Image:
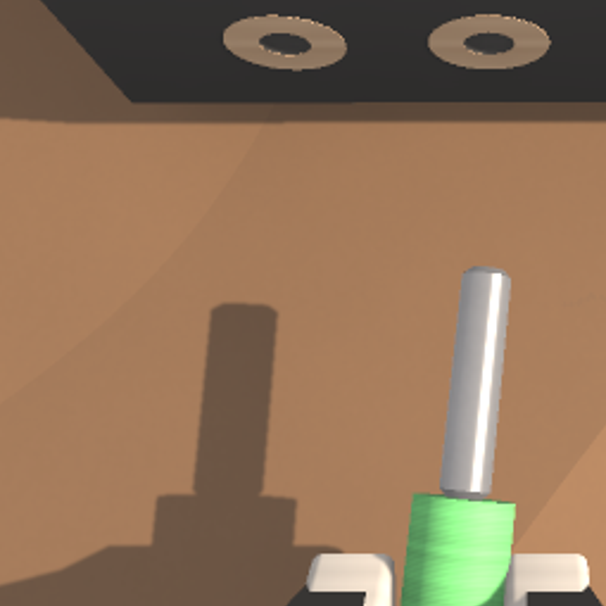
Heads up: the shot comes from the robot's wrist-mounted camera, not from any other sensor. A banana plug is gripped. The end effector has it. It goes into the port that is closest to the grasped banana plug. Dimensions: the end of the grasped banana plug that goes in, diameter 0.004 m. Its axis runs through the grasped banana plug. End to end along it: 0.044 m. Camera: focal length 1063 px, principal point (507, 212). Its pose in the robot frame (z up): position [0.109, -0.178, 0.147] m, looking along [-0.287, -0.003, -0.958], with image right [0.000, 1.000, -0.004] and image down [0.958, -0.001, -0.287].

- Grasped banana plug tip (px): (487, 269)
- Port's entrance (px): (489, 43)
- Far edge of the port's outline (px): (489, 54)
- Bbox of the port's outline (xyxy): [463, 32, 514, 54]
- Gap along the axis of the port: 20 mm
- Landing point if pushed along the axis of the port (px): (488, 47)
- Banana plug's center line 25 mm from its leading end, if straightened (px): (485, 597)
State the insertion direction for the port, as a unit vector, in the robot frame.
[-1.00, 0.00, 0.00]
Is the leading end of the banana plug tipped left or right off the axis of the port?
Right
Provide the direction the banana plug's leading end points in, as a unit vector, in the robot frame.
[-0.99, 0.10, 0.06]
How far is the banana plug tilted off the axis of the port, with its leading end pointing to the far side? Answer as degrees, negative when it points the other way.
-4
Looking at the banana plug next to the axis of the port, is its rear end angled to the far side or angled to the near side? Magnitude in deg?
Far side, 4°
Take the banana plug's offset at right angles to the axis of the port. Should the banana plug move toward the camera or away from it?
toward
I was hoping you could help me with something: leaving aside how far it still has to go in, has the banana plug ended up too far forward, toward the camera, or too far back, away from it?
back
